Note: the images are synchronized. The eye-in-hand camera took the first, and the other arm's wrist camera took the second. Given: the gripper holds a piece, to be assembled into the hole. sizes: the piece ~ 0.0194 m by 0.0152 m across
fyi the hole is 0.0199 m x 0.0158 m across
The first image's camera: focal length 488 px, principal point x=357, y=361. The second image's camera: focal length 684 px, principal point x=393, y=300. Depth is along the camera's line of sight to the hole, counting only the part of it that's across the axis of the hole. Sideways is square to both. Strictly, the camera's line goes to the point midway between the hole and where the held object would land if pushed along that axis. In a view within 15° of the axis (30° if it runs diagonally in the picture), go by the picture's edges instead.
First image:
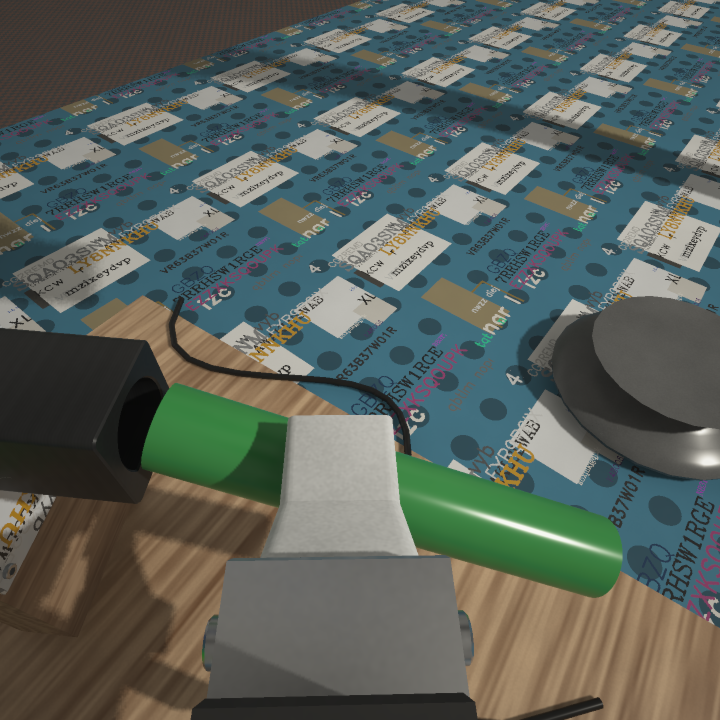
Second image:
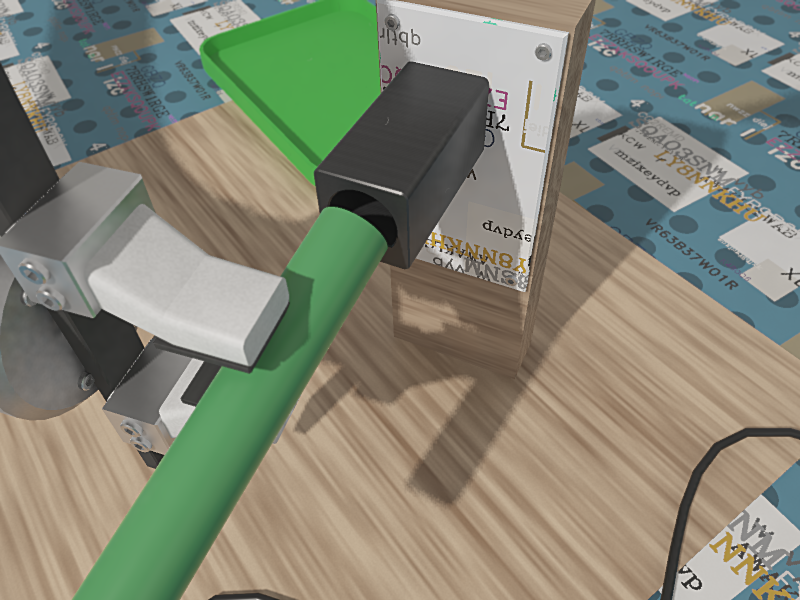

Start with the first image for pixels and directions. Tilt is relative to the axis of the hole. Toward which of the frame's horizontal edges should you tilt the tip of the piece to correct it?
Toward the bottom edge
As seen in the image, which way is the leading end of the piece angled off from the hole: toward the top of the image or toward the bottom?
top
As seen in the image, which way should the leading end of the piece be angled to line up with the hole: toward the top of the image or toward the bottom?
bottom
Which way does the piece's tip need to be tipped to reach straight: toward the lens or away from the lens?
Away from the lens, by 12°.
